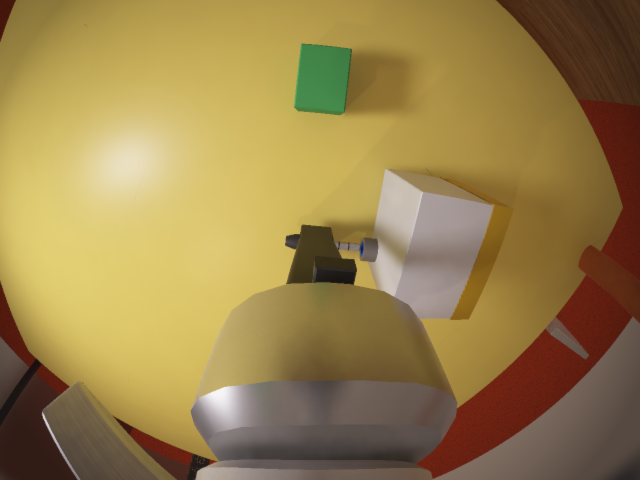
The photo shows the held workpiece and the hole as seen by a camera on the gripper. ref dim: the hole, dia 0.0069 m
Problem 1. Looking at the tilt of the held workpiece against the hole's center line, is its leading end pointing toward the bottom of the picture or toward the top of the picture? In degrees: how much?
0°
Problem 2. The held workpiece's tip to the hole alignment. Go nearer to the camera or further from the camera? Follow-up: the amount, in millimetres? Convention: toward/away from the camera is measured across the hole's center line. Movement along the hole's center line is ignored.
Hard to tell from this view: somewhere between 7 mm nearer and 8 mm further. A closer look or another angle would help.
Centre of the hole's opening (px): (362, 249)
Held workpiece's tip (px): (360, 247)
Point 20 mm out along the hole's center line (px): (336, 246)
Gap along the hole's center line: 2 mm
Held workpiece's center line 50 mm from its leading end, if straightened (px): (295, 241)
